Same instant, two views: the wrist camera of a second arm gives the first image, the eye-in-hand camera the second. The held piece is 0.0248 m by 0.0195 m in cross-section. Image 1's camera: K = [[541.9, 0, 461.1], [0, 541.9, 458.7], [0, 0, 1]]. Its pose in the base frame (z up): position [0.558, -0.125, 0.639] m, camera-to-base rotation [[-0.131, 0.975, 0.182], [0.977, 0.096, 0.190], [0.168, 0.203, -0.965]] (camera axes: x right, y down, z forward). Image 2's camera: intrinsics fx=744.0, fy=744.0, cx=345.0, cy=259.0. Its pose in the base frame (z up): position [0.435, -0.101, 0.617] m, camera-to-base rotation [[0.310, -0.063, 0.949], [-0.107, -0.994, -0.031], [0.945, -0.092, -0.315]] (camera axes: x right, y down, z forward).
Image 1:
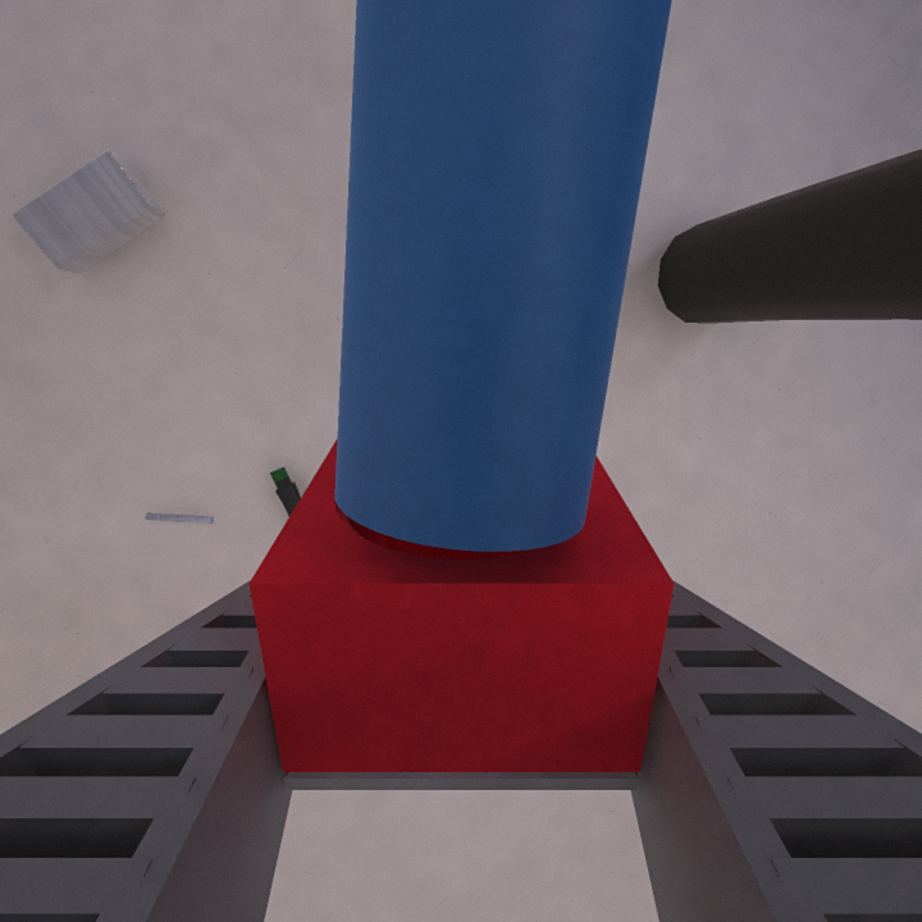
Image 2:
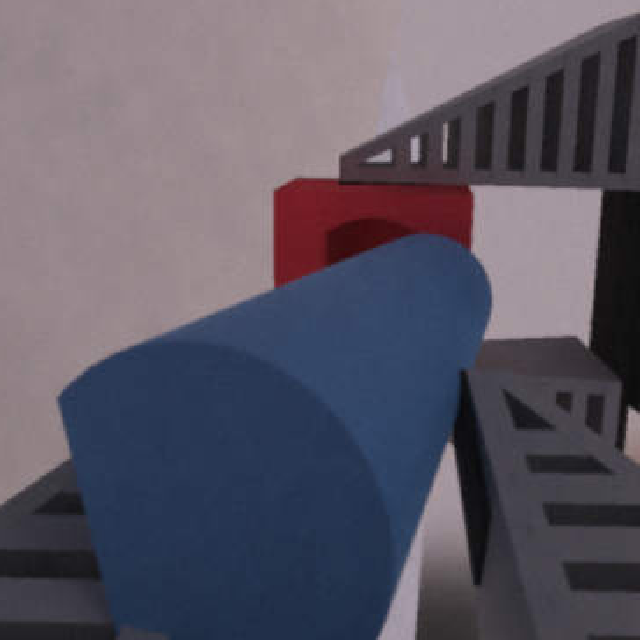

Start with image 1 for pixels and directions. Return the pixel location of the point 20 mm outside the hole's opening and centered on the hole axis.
[461, 323]
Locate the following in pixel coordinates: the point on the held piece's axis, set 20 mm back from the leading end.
[482, 293]
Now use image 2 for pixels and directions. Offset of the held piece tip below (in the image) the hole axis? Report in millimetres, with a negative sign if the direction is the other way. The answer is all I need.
0.3
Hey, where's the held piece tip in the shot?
[425, 299]
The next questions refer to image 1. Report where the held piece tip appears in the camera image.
[460, 499]
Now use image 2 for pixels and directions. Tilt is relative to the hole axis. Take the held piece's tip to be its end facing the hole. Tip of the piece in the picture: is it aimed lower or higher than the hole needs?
lower
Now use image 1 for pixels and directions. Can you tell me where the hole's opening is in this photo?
[461, 490]
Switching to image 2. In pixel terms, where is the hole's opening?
[370, 290]
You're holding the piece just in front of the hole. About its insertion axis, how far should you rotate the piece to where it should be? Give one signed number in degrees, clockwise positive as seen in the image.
+16°
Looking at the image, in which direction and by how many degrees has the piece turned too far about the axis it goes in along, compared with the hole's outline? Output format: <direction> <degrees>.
counterclockwise 16
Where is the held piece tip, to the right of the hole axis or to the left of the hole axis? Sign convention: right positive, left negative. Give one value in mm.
10.7
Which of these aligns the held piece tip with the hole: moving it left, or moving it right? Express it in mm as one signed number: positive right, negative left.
-10.7
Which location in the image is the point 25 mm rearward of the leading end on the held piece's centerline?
[402, 323]
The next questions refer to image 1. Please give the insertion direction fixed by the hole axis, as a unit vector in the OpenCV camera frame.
[0.00, 0.92, 0.38]
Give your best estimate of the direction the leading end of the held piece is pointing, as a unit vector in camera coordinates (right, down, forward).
[-0.10, 0.96, 0.25]
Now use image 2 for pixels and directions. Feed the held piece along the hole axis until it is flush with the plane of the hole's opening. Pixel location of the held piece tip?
[425, 293]
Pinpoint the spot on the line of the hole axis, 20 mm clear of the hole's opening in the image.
[360, 319]
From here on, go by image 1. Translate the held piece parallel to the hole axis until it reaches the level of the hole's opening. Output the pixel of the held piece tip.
[460, 535]
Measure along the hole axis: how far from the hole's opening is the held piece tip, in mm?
4.2 mm
